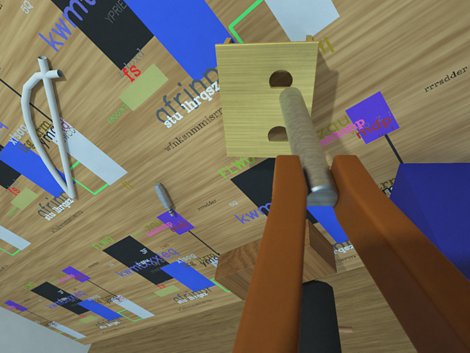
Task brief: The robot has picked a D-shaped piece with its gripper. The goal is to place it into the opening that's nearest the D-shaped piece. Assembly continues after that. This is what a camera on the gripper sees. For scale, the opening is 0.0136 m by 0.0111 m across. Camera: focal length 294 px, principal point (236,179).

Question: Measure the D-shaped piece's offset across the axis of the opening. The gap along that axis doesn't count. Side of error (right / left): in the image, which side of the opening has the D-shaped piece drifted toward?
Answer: Right
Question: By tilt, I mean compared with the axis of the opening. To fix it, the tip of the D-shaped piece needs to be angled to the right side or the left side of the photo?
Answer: It needs to be angled to the right side.
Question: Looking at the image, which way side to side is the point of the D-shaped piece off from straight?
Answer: Left
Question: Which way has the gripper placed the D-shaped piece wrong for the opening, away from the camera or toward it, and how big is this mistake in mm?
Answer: Away from the camera, 0.9 mm.
